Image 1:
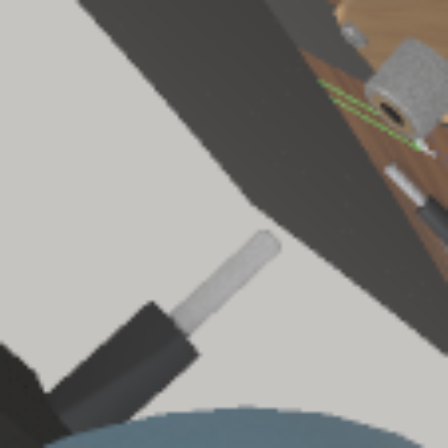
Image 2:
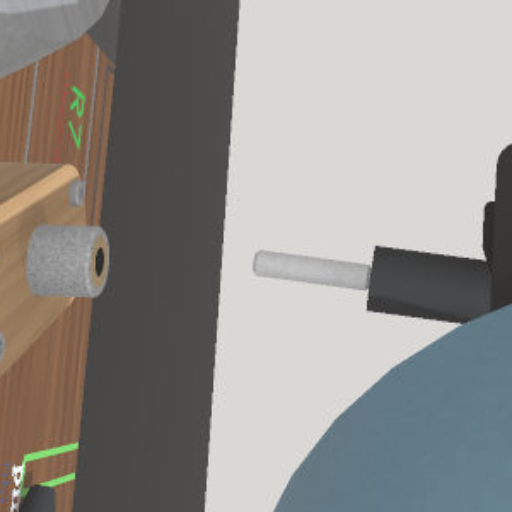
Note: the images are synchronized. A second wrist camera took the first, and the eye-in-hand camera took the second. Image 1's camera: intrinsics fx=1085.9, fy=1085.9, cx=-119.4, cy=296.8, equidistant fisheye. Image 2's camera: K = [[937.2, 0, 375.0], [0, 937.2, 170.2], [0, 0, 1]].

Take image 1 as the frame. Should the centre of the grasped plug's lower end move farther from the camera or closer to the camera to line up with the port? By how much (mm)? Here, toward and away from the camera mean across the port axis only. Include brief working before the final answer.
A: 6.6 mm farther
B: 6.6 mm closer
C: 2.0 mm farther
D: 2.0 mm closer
Image 1: leading end at (273, 237), port at (392, 114)
Image 2: leading end at (254, 262), port at (99, 261)
Let g be the gap along the axis, d the offset away from image 1's camera, and s the offset downward in image 1
s ≈ -0.8 mm
In image 1 it looks 22.9 mm out along the axis: 0.96 g + 0.27 d = 22.9
In image 2 it looks -0.7 mm across the axis (down is positive): -0.66 d - 0.75 s = -0.7
Solving: g = 23.3 mm, d = 2.0 mm
Answer: D

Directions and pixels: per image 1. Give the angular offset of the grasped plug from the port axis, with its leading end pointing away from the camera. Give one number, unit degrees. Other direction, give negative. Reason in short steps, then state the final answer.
If it were straight, the grasped plug would be seen about 83° from end-on
It's seen about 79° from end-on
Its tail end leans 83 - 79 = 4° closer to the camera, so its leading end points farther from the camera
Answer: +4

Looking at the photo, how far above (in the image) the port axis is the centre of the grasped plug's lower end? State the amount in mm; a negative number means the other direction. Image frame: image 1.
+0.8

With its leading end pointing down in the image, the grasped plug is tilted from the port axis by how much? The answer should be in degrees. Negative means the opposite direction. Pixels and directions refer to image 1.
+4
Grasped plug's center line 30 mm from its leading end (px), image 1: (108, 388)
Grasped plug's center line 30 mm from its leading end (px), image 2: (449, 288)
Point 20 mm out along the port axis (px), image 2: (231, 266)
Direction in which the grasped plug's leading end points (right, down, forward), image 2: [-0.99, -0.13, 0.04]
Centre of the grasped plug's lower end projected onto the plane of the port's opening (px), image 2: (103, 257)
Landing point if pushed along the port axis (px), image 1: (385, 113)
